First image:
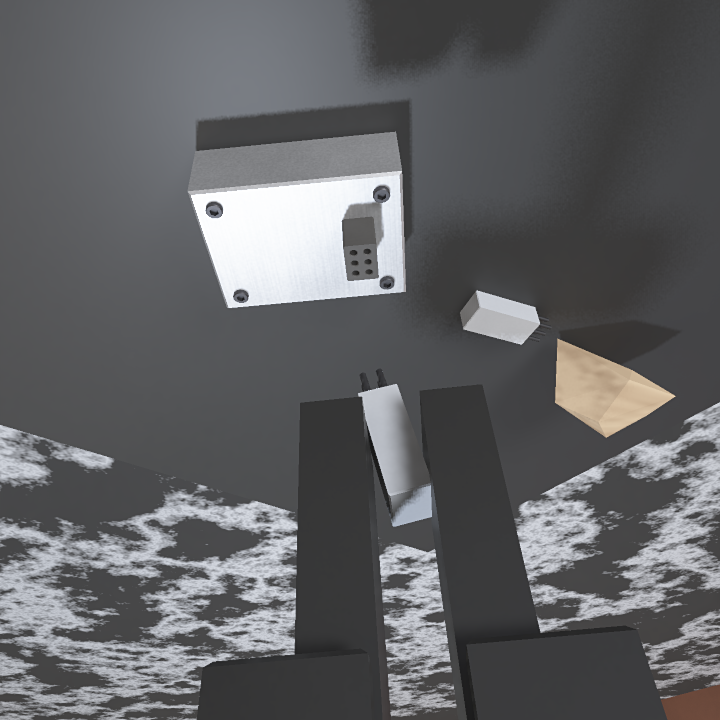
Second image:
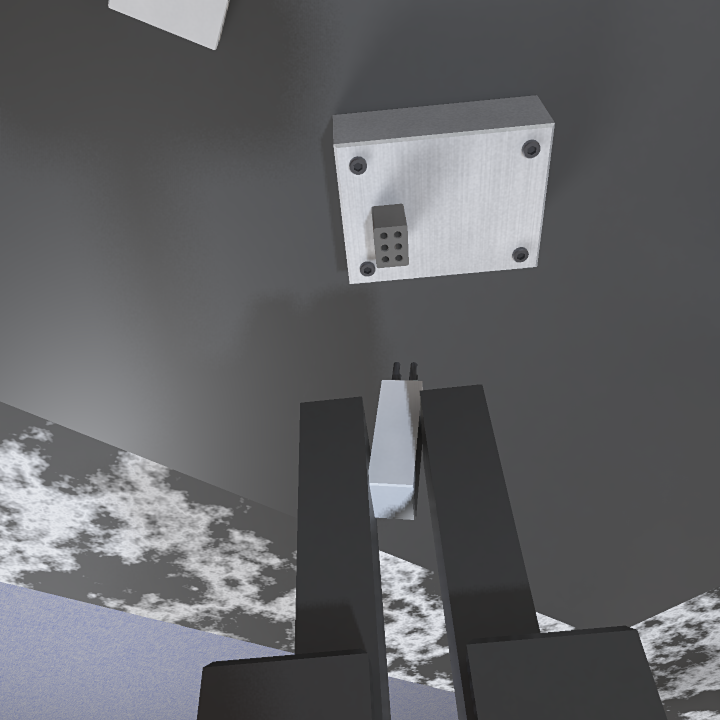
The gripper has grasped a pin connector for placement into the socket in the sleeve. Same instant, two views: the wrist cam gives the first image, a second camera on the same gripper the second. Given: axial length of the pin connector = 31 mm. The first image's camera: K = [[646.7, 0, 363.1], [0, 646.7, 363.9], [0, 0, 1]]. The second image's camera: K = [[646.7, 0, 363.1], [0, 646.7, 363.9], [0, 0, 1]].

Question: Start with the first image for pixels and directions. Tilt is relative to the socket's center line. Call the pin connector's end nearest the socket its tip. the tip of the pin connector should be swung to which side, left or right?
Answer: right

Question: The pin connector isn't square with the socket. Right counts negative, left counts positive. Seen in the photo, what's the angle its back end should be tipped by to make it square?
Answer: 10°

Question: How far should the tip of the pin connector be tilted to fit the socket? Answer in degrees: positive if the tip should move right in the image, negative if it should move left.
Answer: +10°

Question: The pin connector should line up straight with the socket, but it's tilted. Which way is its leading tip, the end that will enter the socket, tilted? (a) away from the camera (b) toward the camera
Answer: a

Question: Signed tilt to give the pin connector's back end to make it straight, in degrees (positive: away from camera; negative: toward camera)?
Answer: +4°

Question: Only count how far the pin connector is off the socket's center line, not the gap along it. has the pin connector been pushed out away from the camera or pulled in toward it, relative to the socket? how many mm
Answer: pulled in toward the camera, 4.1 mm

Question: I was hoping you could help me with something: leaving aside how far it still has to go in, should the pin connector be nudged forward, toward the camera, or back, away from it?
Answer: back

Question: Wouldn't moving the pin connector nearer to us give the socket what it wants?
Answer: No
